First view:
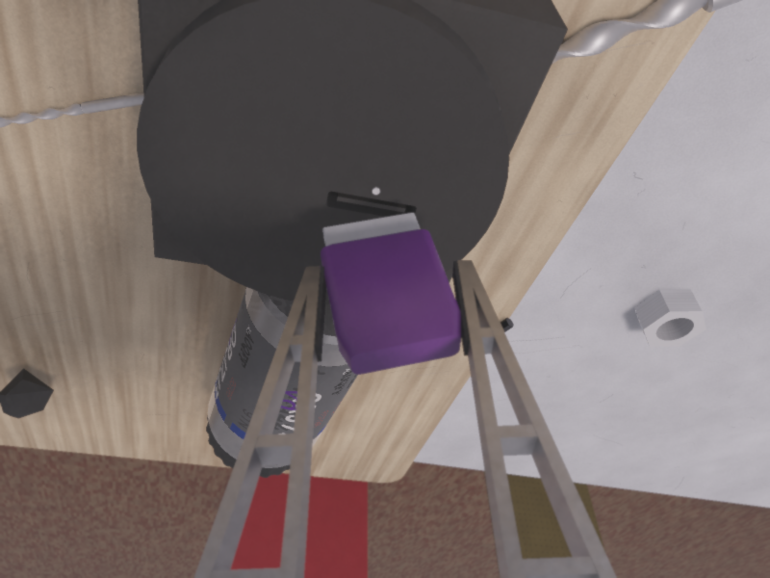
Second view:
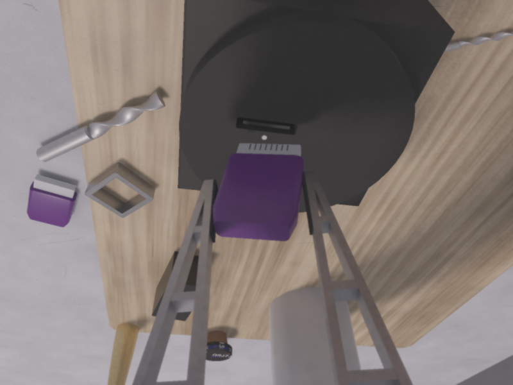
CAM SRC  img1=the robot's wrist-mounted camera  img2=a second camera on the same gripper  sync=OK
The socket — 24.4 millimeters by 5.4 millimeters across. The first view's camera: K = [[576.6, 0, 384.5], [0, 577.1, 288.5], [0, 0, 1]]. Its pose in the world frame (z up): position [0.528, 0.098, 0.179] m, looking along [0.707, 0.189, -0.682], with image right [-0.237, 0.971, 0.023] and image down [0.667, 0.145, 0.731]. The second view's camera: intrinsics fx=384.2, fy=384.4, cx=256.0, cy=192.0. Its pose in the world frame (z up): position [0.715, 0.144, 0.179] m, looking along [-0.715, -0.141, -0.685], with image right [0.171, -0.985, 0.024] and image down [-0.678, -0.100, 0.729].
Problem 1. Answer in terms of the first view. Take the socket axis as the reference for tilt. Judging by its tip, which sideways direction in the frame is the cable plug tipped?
Left

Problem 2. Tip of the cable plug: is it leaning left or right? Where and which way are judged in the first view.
Left.

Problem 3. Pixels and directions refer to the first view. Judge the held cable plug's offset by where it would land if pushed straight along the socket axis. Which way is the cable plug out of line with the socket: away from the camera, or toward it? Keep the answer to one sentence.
It is out of line toward the camera.

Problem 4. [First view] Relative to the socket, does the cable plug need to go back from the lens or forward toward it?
Back from the lens, 2.3 mm.

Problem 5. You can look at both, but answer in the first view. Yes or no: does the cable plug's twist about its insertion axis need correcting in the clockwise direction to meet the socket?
Yes

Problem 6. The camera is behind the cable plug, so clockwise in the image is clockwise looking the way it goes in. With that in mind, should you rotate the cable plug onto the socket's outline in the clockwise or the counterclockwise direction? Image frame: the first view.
Rotate it in the clockwise direction.

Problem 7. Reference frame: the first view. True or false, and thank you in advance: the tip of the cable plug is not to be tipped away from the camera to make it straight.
False

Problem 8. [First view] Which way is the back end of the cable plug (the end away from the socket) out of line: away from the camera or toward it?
Away from the camera
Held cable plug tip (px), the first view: (369, 226)
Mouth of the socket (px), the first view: (371, 206)
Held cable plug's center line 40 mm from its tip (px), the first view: (405, 352)
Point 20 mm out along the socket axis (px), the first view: (372, 257)
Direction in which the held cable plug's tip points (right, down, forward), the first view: [-0.21, -0.73, 0.65]
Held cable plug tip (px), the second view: (269, 148)
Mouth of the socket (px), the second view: (266, 126)
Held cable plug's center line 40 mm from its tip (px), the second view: (251, 229)
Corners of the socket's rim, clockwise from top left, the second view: (237, 116), (298, 124), (295, 135), (235, 127)
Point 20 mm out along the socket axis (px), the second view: (269, 160)
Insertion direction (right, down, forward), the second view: [-0.02, -0.73, 0.68]
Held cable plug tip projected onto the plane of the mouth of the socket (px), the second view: (268, 130)
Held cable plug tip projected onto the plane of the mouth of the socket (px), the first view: (369, 199)

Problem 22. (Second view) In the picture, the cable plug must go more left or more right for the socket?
More left

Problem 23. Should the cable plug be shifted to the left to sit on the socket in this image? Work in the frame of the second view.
Yes
